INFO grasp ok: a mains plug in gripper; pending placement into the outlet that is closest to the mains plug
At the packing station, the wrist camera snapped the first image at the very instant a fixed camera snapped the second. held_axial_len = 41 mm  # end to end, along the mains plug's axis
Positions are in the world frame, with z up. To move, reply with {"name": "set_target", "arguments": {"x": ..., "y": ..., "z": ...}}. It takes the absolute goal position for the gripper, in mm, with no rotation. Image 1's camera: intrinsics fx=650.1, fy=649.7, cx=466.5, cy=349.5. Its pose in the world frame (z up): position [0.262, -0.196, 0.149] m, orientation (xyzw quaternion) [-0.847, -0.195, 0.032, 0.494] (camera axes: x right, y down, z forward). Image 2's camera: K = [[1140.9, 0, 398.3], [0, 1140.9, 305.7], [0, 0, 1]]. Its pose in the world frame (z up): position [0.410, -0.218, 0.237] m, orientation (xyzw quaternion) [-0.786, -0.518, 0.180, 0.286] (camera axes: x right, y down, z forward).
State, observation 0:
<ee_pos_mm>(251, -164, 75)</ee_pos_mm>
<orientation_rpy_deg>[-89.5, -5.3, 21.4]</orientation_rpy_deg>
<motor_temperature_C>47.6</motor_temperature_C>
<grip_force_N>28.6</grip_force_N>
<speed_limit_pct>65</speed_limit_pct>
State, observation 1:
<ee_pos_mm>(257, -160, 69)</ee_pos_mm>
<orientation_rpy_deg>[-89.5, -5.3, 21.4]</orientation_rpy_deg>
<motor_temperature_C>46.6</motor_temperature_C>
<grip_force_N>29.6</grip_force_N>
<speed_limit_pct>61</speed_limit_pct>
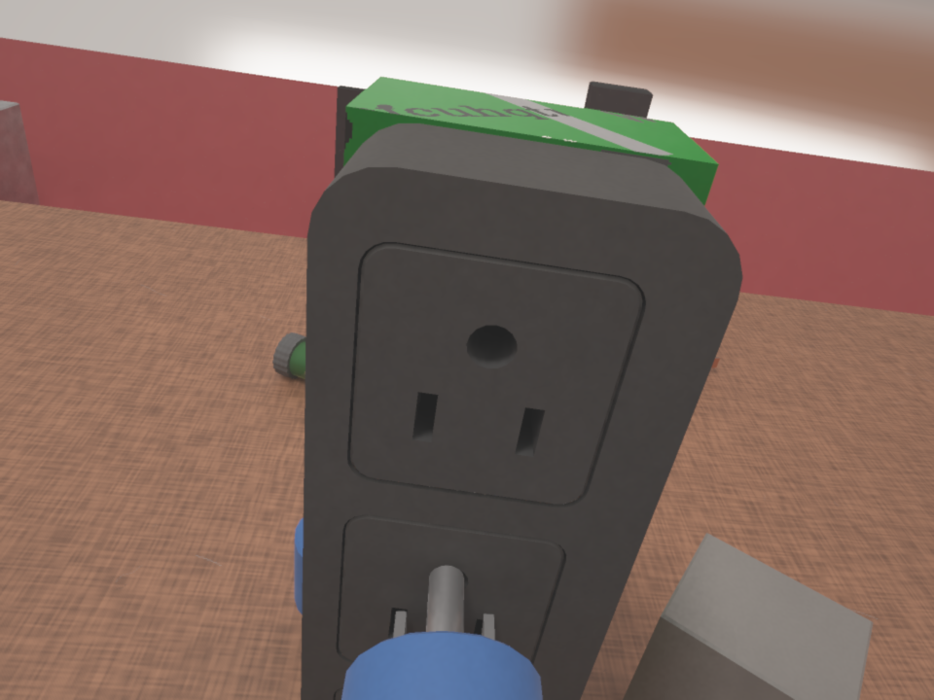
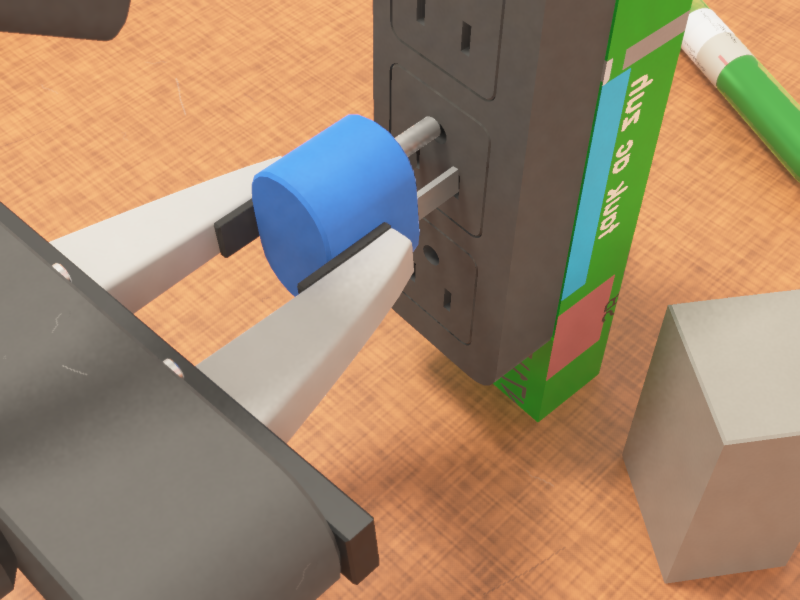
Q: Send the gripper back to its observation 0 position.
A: {"name": "set_target", "arguments": {"x": 251, "y": -164, "z": 75}}
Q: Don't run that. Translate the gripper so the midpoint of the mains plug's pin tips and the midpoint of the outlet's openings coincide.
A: {"name": "set_target", "arguments": {"x": 257, "y": -159, "z": 67}}
